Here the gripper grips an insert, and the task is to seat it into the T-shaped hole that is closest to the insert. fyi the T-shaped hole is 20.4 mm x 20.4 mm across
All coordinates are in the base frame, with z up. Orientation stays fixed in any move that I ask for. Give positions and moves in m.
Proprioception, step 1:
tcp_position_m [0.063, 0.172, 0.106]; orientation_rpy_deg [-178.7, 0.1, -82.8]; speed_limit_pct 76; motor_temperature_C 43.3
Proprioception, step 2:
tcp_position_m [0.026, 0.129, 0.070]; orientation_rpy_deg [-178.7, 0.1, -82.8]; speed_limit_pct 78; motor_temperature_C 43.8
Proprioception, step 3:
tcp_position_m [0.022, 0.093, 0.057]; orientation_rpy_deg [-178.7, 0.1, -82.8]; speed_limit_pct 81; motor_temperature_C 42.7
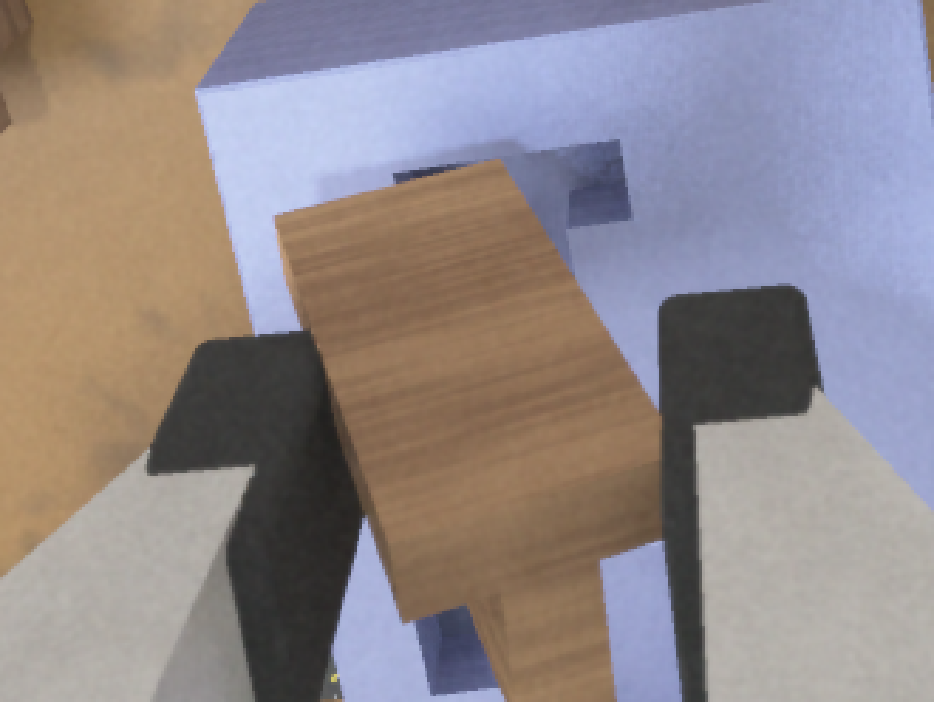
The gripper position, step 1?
[0.063, 0.172, 0.106]

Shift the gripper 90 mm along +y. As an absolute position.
[0.022, 0.183, 0.057]

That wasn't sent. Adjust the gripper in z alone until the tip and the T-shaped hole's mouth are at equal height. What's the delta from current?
[0.000, 0.000, -0.013]
